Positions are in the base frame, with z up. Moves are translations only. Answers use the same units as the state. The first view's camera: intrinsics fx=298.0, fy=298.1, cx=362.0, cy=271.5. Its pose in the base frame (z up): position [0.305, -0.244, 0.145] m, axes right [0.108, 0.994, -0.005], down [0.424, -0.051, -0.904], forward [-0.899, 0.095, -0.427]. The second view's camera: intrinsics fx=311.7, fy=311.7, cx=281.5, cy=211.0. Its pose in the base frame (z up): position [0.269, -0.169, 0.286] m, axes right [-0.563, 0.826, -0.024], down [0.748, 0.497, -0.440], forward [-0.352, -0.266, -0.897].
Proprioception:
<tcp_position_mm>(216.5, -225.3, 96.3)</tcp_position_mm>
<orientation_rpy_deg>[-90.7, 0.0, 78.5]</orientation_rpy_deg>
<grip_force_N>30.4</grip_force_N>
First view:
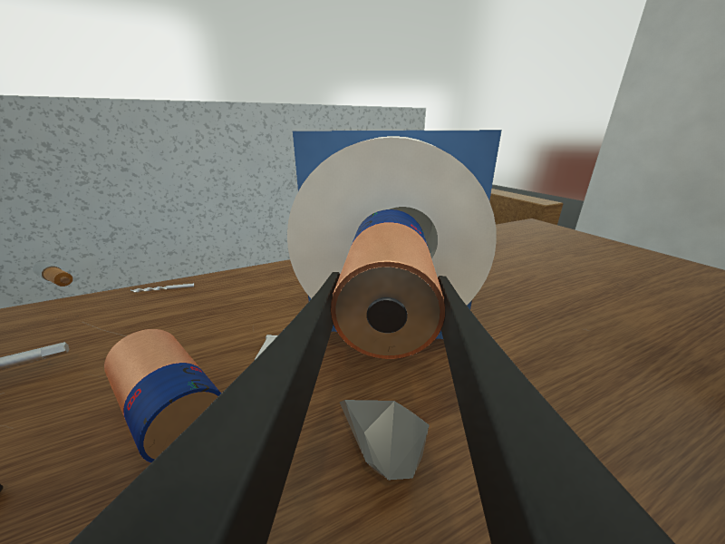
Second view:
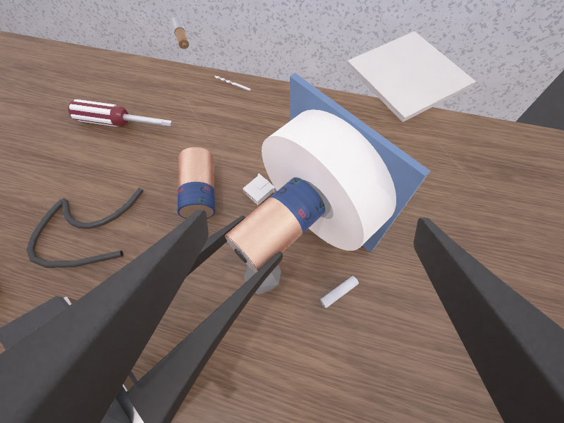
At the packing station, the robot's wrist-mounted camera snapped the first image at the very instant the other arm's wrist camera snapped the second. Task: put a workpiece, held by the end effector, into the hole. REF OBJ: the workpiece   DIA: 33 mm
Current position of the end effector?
(216.5, -225.3, 96.3)

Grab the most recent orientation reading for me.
[-90.7, 0.0, 78.5]
